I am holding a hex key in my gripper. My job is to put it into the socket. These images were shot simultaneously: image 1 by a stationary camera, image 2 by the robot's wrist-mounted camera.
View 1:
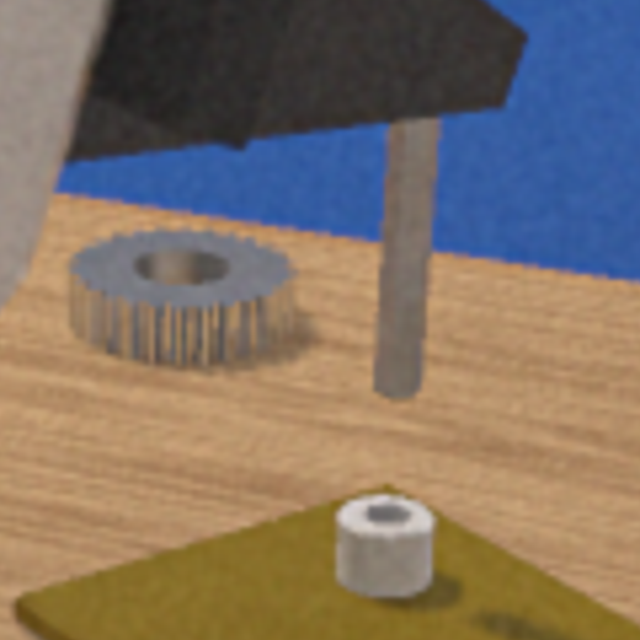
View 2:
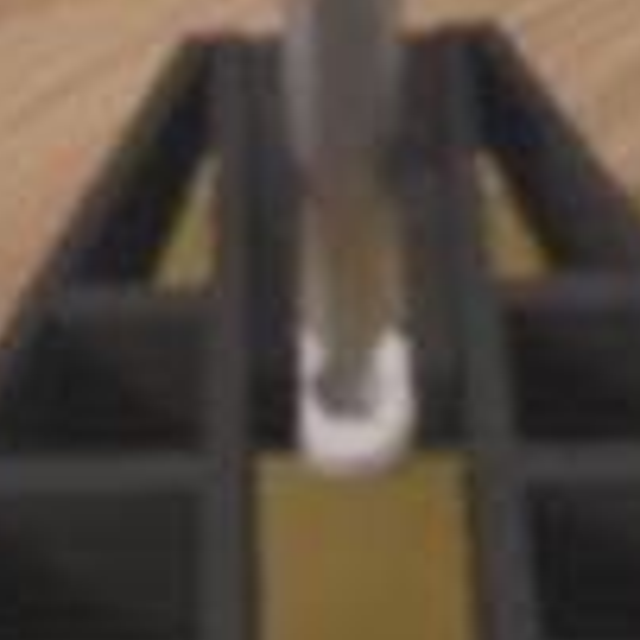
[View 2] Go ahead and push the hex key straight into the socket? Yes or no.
Yes. It's lined up and straight, so push it straight in.
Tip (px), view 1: (397, 392)
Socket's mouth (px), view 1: (386, 514)
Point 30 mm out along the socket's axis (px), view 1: (403, 237)
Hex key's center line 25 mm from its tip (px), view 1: (412, 153)
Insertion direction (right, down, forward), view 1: [-0.02, 0.89, 0.45]
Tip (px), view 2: (347, 335)
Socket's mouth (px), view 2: (348, 385)
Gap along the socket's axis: 13.6 mm
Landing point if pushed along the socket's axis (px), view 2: (349, 380)
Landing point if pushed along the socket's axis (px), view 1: (389, 514)
